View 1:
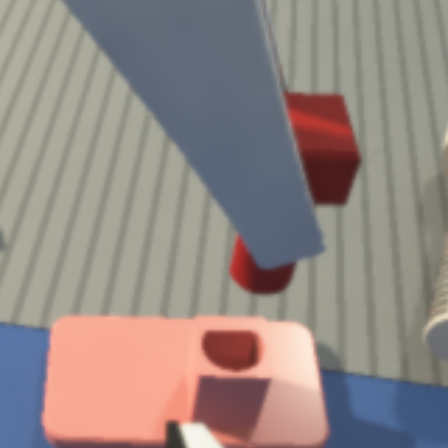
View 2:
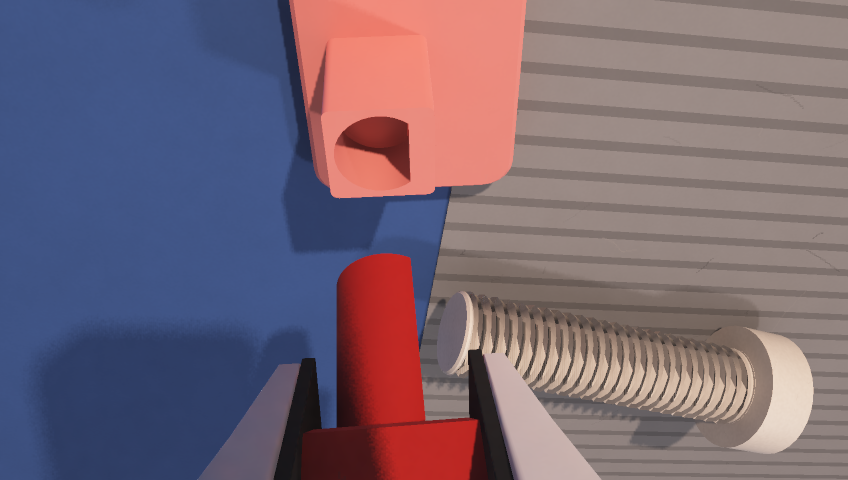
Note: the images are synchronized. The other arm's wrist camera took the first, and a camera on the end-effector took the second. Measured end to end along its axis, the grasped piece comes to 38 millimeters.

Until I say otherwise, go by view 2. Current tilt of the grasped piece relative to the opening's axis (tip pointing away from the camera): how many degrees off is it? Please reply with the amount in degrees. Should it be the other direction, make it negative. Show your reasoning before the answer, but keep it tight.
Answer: Tip at (384, 286)
20 mm back along its center line: (391, 413)
If it were straight, that would be at (387, 412)
The difference has a component of 1.5 px away from the camera
At about 4.75 px/mm, that's 1.5 / 4.75 = 0.3 mm
Its back end leans asin(0.3 / 20) = 1° that way, so its tip points towards the camera
=> -1
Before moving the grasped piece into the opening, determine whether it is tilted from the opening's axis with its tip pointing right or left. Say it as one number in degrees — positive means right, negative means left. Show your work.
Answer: Tip at (384, 286)
20 mm back along its center line: (391, 413)
If it were straight, that would be at (387, 412)
The difference has a component of 4.5 px right
At about 8.51 px/mm, that's 4.5 / 8.51 = 0.5 mm
Its back end leans asin(0.5 / 20) = 1° that way, so its tip points left
=> -1
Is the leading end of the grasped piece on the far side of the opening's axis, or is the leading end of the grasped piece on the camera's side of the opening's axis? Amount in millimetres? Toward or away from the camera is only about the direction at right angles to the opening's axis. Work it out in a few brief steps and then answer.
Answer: View 2: tip at (384, 286), opening at (380, 155)
View 1: tip at (260, 272), opening at (232, 346)
Let g be the gap along the axis, d the offset away from view 2's camera, and s the offset to the right in view 2
s ≈ 0.1 mm
In view 2 it looks 17.8 mm out along the axis: 0.61 g + 0.79 d = 17.8
In view 1 it looks 2.2 mm across the axis (right is positive): 0.98 d - 0.21 s = 2.2
Solving: g = 26.2 mm, d = 2.3 mm
=> Far side, 2.3 mm
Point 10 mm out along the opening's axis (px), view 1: (238, 319)
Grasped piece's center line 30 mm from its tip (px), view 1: (290, 158)
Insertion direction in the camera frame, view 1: [0.01, 0.63, 0.78]
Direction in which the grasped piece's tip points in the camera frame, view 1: [-0.01, 0.65, 0.76]
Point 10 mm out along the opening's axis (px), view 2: (381, 196)
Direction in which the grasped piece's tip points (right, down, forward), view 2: [-0.08, -0.71, 0.70]
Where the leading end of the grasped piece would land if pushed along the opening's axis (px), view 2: (381, 166)
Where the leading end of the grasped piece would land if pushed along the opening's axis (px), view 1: (242, 346)
